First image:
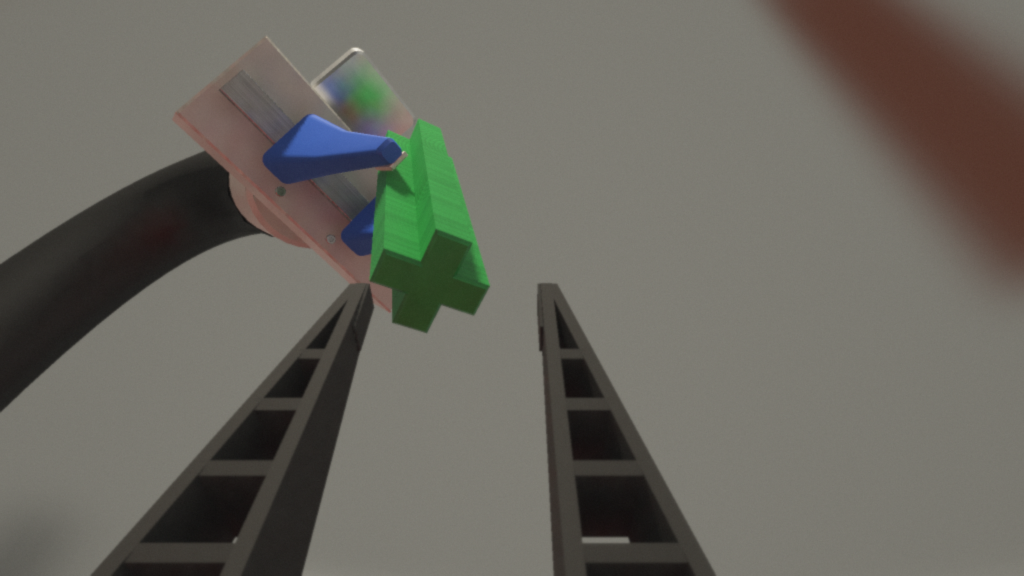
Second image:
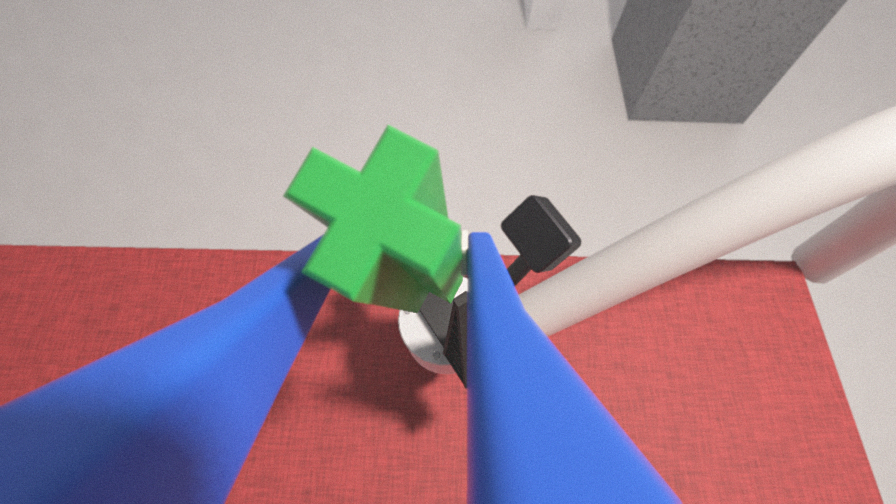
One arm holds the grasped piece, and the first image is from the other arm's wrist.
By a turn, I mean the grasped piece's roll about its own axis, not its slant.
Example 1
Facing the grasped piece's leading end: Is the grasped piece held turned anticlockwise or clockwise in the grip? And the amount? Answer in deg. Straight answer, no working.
28 deg anticlockwise
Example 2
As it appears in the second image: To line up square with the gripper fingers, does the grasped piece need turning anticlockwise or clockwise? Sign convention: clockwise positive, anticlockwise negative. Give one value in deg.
-28
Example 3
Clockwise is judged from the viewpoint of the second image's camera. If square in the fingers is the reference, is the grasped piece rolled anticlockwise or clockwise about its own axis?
clockwise
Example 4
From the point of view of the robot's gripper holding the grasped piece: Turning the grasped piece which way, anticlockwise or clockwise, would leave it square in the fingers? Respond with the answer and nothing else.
anticlockwise
